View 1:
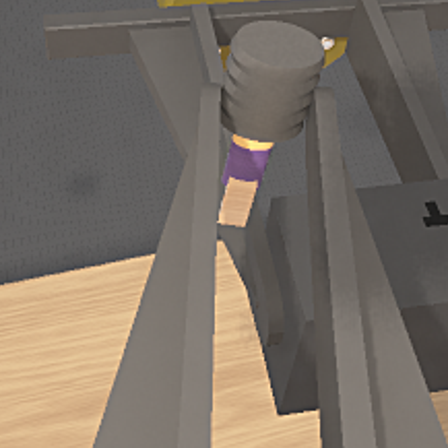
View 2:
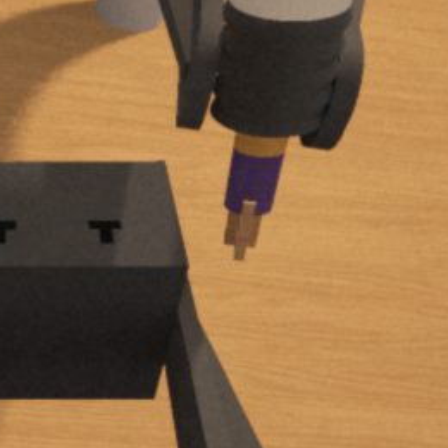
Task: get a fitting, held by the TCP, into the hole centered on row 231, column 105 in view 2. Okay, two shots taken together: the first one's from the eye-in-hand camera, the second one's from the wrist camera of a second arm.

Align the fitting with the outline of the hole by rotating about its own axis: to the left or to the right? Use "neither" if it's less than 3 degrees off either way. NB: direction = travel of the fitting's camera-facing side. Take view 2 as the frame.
Right

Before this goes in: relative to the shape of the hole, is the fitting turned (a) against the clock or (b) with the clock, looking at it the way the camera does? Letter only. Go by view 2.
b

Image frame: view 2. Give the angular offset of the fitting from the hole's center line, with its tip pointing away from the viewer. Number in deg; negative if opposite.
2

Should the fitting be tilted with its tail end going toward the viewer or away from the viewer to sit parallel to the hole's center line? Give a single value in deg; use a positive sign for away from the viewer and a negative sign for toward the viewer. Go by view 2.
2

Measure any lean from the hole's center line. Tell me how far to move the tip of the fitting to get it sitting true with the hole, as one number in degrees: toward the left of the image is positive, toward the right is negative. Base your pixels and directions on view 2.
5°
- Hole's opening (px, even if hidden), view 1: (346, 223)
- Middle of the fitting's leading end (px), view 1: (231, 214)
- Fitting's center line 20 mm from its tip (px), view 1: (250, 148)
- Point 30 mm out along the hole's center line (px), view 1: (377, 122)
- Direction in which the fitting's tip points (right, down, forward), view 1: [-0.15, 0.69, 0.71]
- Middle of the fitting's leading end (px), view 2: (238, 250)
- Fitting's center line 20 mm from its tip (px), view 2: (257, 158)
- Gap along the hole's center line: 0 mm
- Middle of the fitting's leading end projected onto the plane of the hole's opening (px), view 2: (238, 251)
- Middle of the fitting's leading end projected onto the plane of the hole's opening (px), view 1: (231, 215)
